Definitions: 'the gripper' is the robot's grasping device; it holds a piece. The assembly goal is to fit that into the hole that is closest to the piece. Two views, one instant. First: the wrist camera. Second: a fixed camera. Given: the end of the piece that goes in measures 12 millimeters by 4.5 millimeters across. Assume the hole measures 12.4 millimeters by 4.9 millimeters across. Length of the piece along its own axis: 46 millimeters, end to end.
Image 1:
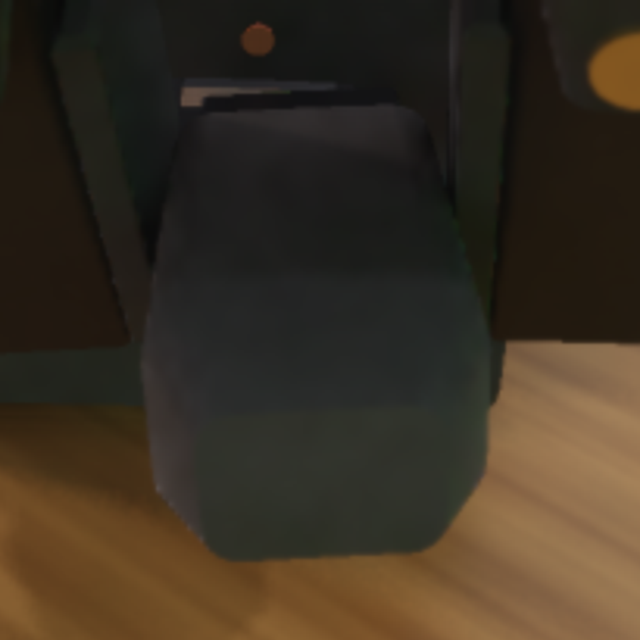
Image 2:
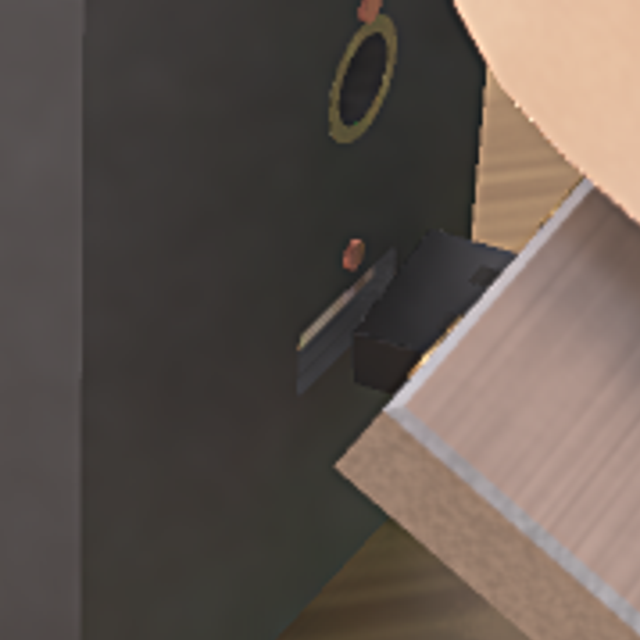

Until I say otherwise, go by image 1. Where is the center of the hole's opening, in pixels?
(255, 115)

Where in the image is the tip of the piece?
(299, 123)

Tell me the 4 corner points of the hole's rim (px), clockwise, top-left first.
(158, 77), (356, 84), (351, 155), (157, 147)

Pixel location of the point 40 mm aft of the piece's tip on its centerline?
(318, 415)

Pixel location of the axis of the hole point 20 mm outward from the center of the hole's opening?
(224, 238)

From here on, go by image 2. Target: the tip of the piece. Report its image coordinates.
(390, 304)

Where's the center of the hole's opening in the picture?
(346, 320)

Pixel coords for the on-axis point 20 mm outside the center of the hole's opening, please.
(621, 426)

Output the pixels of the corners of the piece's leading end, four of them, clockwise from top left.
(429, 225), (429, 279), (351, 384), (350, 331)

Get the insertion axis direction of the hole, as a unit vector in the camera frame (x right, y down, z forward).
[-0.87, -0.36, 0.33]

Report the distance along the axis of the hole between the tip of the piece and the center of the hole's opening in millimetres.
1.6 mm

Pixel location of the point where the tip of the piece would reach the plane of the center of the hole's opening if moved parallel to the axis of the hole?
(369, 296)

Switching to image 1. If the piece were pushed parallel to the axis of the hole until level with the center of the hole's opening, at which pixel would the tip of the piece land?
(301, 114)

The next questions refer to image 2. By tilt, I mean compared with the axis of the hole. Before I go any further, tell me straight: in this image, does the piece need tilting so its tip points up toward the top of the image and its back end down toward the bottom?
Yes

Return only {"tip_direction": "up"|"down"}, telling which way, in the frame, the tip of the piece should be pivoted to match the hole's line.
{"tip_direction": "up"}

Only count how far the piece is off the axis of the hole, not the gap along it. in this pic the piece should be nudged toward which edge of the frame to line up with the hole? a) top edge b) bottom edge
b

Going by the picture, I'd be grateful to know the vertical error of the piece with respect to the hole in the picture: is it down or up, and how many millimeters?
Up, 2.0 mm

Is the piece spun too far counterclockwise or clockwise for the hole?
Counterclockwise

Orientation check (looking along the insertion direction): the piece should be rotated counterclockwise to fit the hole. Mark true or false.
False

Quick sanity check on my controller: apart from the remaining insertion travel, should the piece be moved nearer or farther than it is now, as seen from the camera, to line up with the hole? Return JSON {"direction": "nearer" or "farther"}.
{"direction": "nearer"}

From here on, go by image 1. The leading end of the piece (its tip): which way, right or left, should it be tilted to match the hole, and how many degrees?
Right, 4°

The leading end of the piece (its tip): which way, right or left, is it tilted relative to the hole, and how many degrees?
Left, 4°
